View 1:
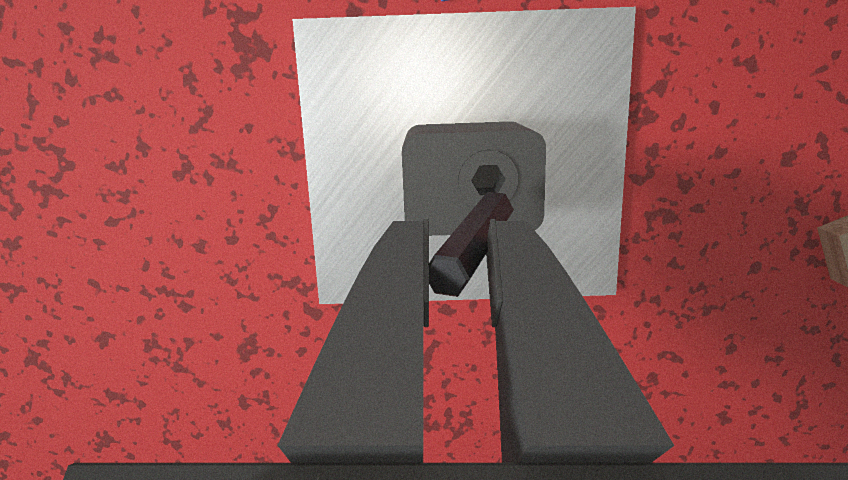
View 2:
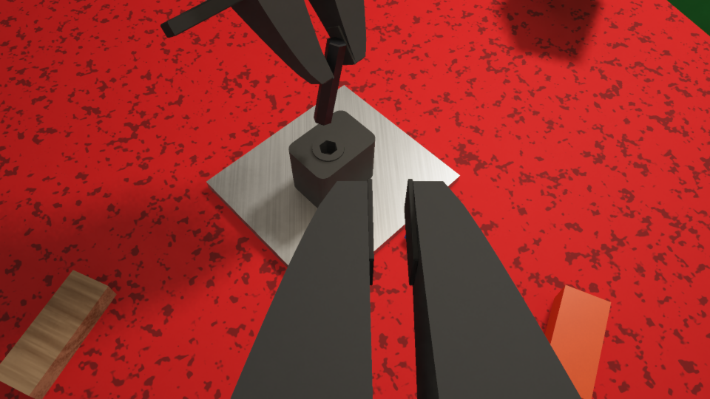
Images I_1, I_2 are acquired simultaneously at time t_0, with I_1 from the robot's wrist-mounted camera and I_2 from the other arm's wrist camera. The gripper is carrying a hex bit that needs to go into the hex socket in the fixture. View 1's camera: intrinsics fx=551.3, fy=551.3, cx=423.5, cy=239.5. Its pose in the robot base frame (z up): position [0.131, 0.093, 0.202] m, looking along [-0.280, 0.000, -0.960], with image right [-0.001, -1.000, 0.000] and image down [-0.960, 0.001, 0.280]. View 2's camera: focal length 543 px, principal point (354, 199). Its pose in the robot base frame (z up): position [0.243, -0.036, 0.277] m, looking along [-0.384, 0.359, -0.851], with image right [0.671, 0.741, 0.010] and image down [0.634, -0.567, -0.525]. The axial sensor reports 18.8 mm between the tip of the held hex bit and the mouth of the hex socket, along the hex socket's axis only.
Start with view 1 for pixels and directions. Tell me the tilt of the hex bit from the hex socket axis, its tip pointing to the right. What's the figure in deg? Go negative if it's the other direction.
19.6
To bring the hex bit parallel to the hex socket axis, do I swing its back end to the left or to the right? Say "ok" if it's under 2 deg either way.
right
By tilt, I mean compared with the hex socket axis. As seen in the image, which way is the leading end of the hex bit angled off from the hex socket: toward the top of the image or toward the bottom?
top
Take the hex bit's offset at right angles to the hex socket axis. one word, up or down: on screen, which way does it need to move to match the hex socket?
up
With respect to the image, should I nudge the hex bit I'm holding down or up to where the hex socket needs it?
up
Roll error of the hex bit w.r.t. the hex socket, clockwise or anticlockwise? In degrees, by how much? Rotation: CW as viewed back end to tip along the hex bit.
clockwise, 1.9 deg
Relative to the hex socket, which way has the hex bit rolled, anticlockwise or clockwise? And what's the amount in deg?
clockwise, 1.9 deg
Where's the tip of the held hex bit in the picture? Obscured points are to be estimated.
(496, 207)
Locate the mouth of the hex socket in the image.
(488, 180)
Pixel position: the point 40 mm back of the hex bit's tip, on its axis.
(451, 268)
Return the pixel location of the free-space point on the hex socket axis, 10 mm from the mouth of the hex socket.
(492, 186)
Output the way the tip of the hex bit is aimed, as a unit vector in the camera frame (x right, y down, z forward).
[0.34, -0.36, 0.87]
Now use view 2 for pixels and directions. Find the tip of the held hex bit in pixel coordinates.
(322, 121)
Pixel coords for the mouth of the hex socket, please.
(328, 147)
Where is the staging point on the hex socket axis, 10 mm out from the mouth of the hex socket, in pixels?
(327, 136)
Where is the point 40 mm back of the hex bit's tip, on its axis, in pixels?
(335, 49)
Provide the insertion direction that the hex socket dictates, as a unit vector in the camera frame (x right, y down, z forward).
[-0.01, 0.53, 0.85]
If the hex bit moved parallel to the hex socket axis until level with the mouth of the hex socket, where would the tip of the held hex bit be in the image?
(323, 143)
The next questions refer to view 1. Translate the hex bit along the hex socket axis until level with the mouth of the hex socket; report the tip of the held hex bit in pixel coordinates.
(488, 193)
